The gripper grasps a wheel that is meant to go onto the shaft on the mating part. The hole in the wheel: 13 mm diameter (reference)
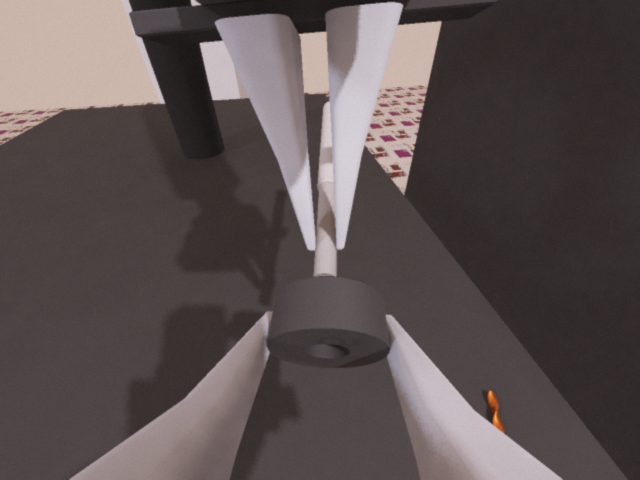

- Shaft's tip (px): x=324, y=279
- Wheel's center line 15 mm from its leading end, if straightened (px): x=328, y=350
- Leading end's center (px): x=329, y=303
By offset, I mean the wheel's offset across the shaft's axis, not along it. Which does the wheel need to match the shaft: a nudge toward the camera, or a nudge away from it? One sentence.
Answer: It needs a nudge away from the camera.
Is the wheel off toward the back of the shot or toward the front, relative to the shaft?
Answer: Toward the front
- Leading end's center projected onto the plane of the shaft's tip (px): x=330, y=255
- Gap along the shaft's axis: 19.5 mm
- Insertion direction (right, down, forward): [0.04, -0.78, 0.63]
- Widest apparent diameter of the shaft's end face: 23 px
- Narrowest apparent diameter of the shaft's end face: 12 px
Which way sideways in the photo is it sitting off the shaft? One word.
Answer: right
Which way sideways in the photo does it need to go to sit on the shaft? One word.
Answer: left
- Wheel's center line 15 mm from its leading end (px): x=328, y=350
